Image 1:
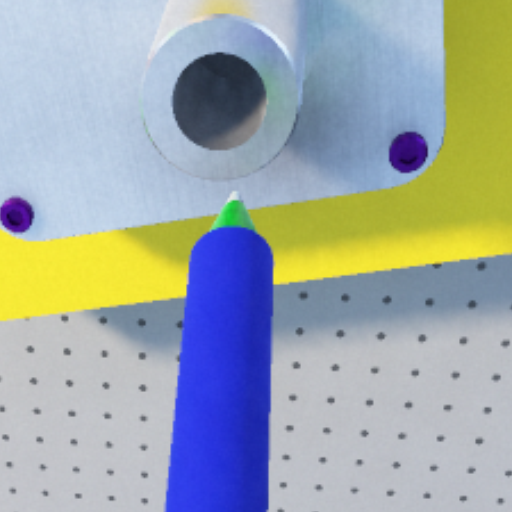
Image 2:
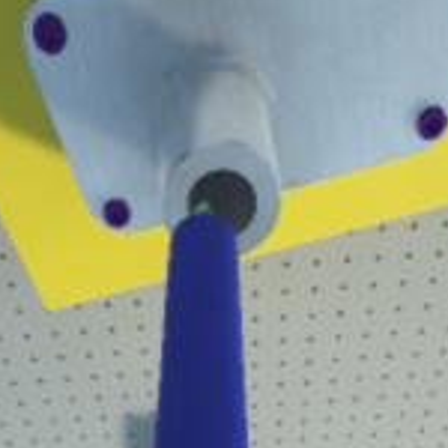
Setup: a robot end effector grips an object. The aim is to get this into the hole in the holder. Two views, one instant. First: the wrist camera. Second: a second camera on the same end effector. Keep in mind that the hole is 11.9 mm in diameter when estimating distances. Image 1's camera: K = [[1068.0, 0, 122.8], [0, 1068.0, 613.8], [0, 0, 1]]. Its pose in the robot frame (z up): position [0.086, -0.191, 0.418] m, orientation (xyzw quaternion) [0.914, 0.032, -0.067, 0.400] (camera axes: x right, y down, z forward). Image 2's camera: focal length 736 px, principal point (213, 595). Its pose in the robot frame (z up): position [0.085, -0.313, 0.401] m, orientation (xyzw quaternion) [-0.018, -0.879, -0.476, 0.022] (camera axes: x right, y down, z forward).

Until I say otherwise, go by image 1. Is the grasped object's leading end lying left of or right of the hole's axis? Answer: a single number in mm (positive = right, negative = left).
4.1
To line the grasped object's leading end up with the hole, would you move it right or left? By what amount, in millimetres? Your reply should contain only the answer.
Left, 4.1 mm
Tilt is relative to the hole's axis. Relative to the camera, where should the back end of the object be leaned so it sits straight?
Toward the camera
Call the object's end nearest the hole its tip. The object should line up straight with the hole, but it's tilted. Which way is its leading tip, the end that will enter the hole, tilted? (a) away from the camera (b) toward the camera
b
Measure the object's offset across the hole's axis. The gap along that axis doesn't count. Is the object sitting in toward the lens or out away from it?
out
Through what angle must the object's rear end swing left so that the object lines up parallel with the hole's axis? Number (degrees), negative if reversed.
4
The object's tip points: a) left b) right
a
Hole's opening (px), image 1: (219, 103)
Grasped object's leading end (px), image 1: (235, 194)
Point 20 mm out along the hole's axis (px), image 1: (203, 175)
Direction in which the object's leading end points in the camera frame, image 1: [0.10, -0.80, 0.59]
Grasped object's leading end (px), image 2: (203, 205)
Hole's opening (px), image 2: (221, 205)
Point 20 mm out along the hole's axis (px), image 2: (230, 277)
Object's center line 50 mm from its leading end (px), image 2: (201, 404)
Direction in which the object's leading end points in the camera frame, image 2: [0.00, -0.77, 0.64]
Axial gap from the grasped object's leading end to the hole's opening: 11.1 mm
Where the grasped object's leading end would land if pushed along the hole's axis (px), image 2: (200, 167)
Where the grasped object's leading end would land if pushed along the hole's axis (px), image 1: (242, 154)
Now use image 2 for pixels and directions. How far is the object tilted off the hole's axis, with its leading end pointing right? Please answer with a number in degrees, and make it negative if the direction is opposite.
2
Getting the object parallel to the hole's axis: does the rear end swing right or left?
Right
